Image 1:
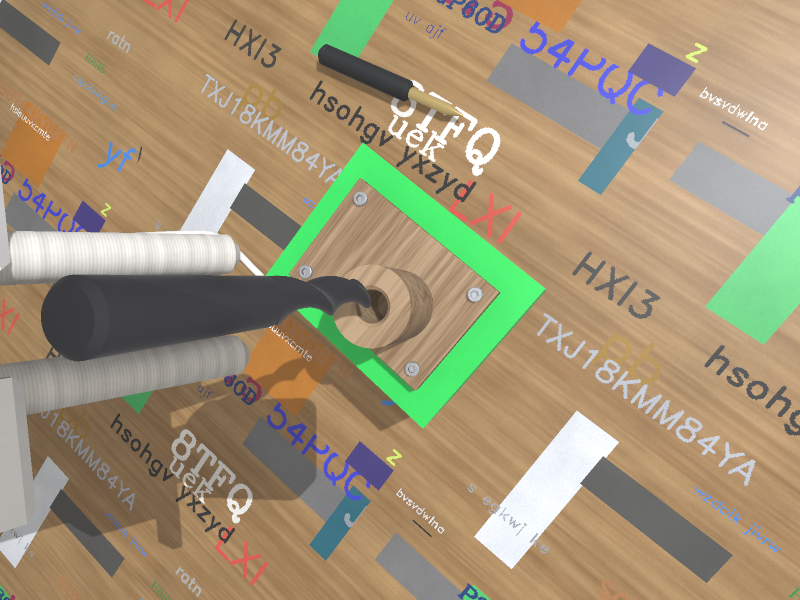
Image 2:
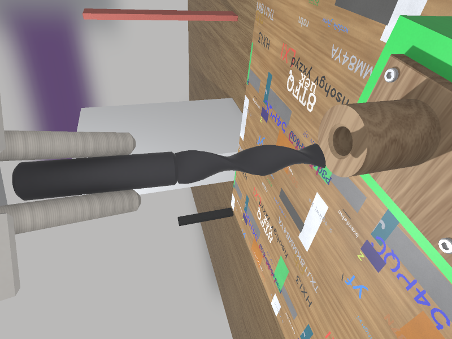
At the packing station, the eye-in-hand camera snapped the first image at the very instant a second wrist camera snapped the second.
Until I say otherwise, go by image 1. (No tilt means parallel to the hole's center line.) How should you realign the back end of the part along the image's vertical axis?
Tilt it up

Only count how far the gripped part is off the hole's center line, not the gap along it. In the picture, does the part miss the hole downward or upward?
It misses upward in the picture.

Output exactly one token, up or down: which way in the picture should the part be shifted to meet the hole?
down

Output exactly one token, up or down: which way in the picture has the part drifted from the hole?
up
